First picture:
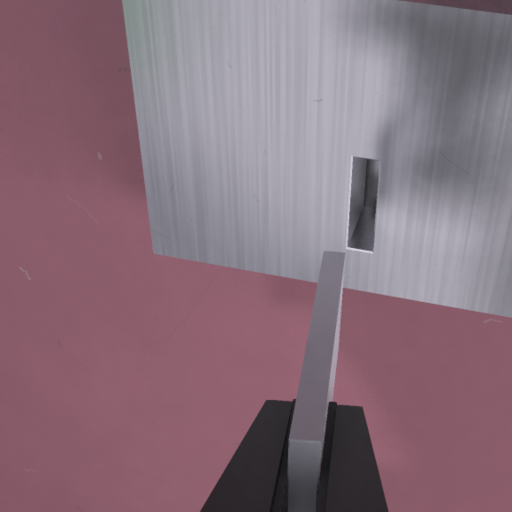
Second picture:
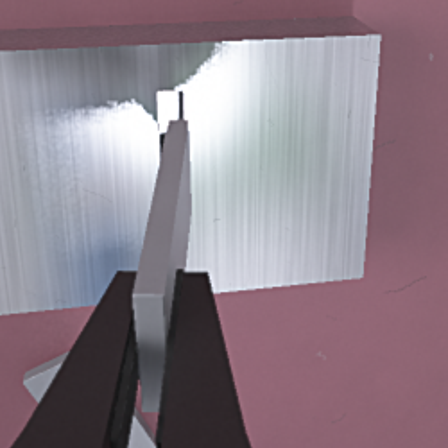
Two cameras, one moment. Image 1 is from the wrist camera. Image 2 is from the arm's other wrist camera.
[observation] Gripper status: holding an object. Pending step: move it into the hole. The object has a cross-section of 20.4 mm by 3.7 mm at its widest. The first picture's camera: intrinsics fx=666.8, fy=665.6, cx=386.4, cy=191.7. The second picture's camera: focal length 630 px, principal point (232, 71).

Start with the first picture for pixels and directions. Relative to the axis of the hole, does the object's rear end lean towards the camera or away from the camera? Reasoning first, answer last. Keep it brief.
Tip at (331, 300)
30 mm back along its center line: (313, 423)
If it were straight, that would be at (278, 436)
The difference has a component of 20.9 px towards the camera
At about 4.66 px/mm, that's 20.9 / 4.66 = 4.5 mm
Its rear end leans asin(4.5 / 30) = 9° that way, so its tip points away from the camera
Answer: towards
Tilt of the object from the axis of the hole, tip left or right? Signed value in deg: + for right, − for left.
-7
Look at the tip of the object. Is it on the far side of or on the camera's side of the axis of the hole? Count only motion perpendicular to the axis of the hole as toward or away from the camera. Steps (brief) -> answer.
The first picture: tip at (331, 300), hole at (362, 206)
The second picture: tip at (180, 166), hole at (171, 137)
Let g be the gap along the axis, d the offset away from the first picture's camera, and s the offset to the right in the first picture
s ≈ 1.0 mm
In the first picture it looks 17.7 mm out along the axis: 0.55 g + 0.83 d - 0.01 s = 17.7
In the second picture it looks 5.5 mm out along the axis: 0.41 g - 0.85 d - 0.32 s = 5.5
Solving: g = 24.6 mm, d = 5.0 mm
Answer: far side
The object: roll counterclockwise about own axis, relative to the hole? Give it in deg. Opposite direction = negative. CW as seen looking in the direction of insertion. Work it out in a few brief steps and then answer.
Across its tip, its midline runs from (321, 299) to (341, 301)
Matched to the hole, that would run from (321, 299) to (341, 301)
So it's rolled about 0°
Answer: 0
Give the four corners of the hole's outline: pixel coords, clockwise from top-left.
(352, 157), (379, 161), (372, 252), (347, 248)
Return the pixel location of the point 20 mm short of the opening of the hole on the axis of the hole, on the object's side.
(339, 263)
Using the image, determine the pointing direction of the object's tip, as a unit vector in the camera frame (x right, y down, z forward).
[0.01, -0.42, 0.91]
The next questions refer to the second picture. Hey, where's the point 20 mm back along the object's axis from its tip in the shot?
(170, 235)
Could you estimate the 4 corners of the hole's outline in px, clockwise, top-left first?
(157, 92), (182, 91), (185, 180), (161, 182)
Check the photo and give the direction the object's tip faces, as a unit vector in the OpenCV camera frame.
[0.01, -0.42, 0.91]
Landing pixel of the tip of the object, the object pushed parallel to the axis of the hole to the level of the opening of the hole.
(172, 117)
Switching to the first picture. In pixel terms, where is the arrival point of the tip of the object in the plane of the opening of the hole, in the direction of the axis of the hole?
(360, 226)
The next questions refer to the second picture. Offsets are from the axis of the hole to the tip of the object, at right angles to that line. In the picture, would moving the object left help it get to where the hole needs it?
Yes
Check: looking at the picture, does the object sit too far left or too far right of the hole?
Too far right
